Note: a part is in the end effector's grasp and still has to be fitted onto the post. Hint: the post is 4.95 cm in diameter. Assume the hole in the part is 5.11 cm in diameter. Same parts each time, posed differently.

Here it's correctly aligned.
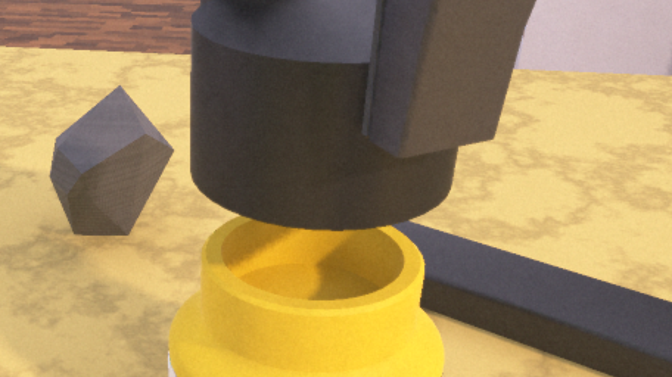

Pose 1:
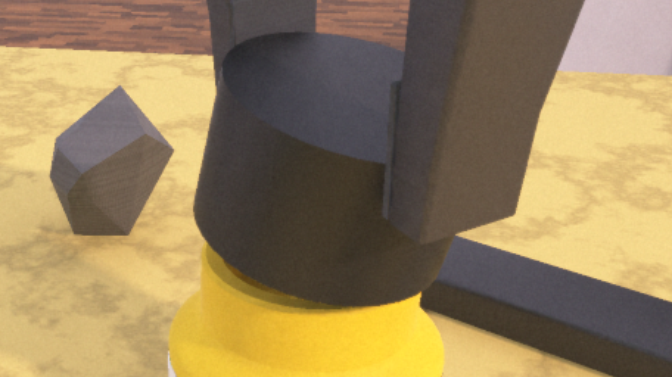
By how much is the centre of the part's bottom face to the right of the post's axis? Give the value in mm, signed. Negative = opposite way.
0.7

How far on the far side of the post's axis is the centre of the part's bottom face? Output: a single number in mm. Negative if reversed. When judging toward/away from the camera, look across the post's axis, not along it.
-3.3

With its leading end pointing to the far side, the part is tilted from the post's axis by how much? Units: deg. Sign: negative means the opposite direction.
5

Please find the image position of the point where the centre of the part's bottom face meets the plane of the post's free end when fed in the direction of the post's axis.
(314, 259)

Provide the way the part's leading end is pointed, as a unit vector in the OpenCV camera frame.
[-0.15, 0.75, 0.64]

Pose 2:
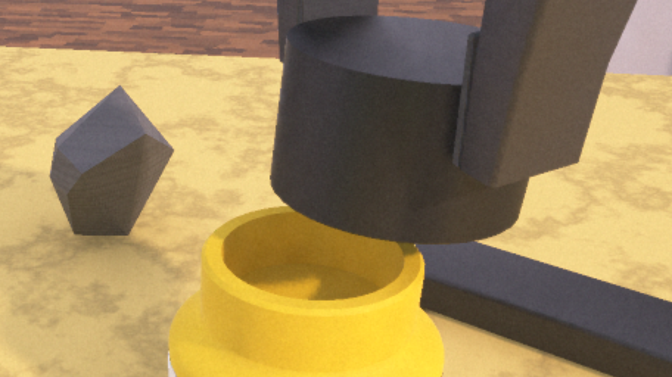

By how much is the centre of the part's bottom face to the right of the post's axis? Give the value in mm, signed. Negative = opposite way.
16.0

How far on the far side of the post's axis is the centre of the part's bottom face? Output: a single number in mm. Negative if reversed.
10.3

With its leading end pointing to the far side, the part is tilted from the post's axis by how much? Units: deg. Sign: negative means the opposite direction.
-3

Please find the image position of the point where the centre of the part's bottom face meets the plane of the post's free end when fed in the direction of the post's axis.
(385, 237)

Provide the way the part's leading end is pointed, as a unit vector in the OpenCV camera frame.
[-0.05, 0.86, 0.51]
